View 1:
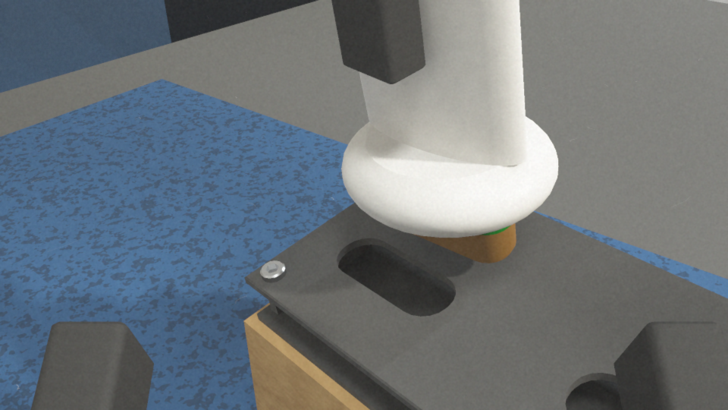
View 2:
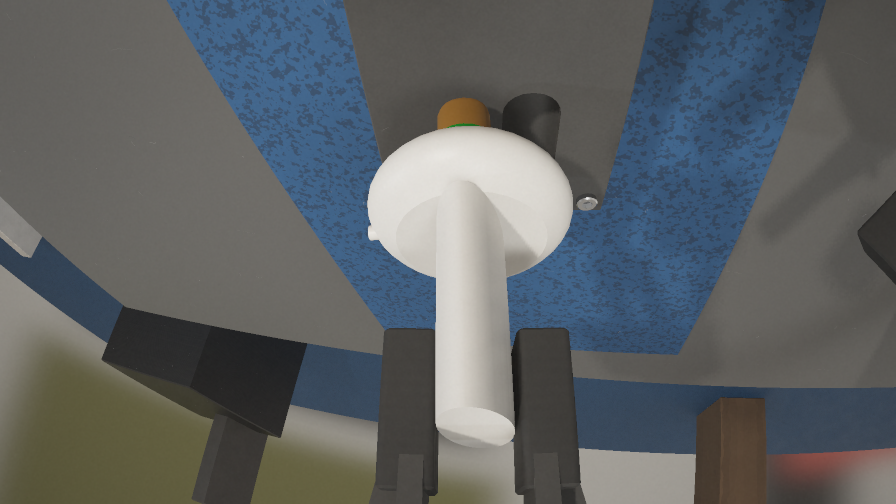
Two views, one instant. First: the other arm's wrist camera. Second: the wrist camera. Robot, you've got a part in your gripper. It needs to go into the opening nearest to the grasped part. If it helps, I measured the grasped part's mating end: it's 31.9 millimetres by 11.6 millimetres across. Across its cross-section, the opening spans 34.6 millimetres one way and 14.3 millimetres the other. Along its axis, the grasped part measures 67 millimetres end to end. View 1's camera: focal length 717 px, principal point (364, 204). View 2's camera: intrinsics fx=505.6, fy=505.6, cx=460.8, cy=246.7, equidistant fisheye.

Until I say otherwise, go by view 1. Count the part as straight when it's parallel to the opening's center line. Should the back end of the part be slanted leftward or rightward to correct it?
It should be slanted rightward.

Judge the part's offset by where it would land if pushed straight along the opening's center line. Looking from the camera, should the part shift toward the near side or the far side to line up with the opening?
Near side

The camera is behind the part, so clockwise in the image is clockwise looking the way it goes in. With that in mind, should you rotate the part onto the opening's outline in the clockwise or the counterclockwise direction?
Rotate it in the clockwise direction.

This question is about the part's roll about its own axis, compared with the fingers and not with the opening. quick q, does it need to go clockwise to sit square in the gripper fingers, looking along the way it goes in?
yes

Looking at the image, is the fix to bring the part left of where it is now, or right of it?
The fix is to bring it left.

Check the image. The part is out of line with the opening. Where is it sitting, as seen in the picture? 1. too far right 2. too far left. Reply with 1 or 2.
1
